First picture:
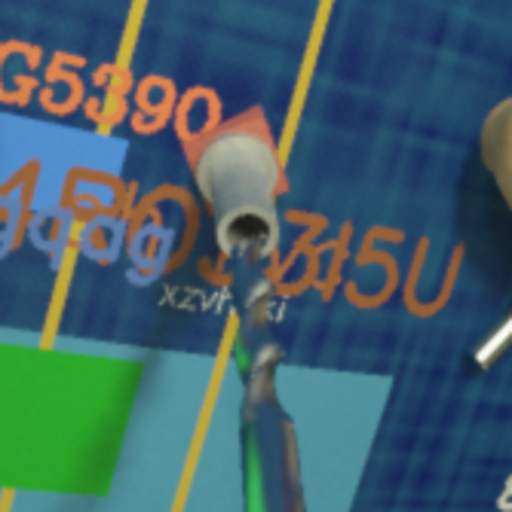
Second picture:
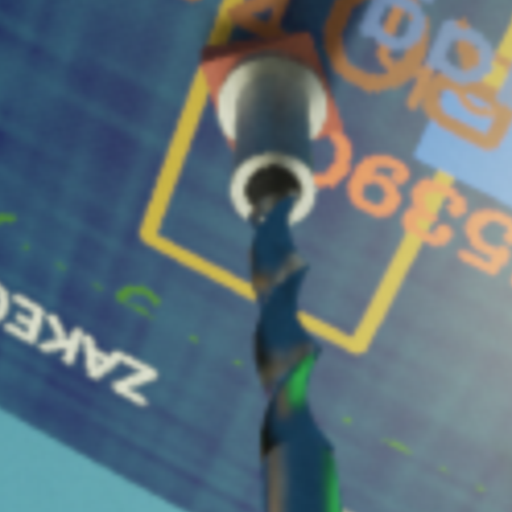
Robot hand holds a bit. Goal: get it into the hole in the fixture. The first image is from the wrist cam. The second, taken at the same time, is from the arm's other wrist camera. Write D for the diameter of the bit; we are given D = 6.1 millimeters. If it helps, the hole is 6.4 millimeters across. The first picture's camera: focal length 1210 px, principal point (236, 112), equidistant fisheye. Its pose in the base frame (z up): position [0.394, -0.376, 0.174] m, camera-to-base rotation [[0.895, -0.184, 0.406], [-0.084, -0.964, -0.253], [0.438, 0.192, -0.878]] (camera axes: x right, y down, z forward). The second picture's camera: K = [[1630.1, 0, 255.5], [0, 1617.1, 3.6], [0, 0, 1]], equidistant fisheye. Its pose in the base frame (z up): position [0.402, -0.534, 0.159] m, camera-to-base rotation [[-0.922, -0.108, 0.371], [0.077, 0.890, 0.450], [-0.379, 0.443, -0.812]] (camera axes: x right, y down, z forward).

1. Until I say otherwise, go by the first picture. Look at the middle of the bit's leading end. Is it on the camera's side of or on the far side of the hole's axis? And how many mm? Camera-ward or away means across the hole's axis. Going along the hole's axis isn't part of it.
0 mm
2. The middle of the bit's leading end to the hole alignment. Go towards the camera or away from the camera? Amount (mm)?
0 mm
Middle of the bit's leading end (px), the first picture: (249, 245)
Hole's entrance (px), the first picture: (248, 233)
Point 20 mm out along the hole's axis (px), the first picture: (260, 301)
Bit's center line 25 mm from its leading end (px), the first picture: (258, 336)
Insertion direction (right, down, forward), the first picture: [-0.07, -0.35, 0.94]
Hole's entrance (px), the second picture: (273, 190)
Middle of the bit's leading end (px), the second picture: (274, 206)
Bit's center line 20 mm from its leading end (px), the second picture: (283, 303)
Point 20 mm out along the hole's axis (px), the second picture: (274, 285)
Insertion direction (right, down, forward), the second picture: [0.00, -0.36, 0.93]
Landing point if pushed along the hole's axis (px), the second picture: (274, 190)
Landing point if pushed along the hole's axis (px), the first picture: (247, 234)
